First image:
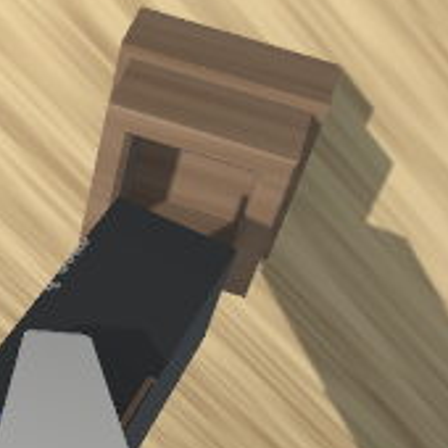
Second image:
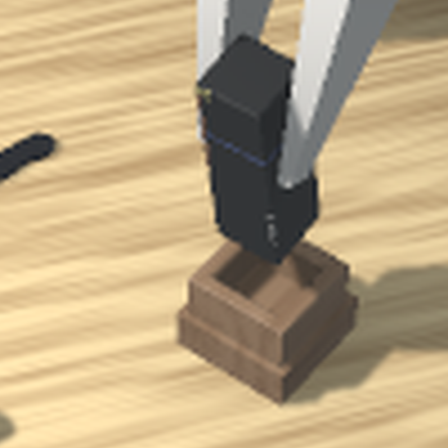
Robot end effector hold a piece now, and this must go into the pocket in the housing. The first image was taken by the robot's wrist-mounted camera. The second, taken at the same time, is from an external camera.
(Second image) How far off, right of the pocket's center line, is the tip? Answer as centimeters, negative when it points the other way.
-0.04
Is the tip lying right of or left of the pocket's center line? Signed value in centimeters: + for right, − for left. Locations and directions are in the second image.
-0.04
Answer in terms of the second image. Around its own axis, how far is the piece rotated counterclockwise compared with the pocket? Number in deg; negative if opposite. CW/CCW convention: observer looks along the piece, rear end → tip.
0
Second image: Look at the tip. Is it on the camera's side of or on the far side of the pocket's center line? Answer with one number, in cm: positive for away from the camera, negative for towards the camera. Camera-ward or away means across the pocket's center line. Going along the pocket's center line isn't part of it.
0.15
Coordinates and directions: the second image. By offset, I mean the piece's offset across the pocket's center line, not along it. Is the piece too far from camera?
Yes
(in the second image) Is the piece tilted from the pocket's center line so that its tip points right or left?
right
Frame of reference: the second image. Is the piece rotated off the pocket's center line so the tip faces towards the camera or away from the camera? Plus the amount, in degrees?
away, 7°
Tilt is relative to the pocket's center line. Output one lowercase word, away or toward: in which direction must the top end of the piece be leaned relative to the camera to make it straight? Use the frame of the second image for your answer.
away
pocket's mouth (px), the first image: (179, 207)
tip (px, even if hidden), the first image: (164, 266)
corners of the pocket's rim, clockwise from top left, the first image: (131, 138), (258, 178), (224, 271), (108, 233)
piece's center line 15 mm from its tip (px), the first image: (118, 333)
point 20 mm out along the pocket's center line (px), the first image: (145, 296)
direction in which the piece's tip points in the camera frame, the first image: [0.47, -0.60, 0.65]
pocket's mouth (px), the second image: (269, 270)
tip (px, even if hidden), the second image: (269, 225)
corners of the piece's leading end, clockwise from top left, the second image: (261, 186), (317, 217), (277, 265), (220, 233)
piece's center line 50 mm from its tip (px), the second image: (252, 98)
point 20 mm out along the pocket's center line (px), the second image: (271, 215)
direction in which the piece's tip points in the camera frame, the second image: [0.18, 0.63, 0.76]
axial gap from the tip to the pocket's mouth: 1.46 cm
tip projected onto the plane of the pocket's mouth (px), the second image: (267, 265)
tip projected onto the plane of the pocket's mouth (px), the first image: (187, 203)
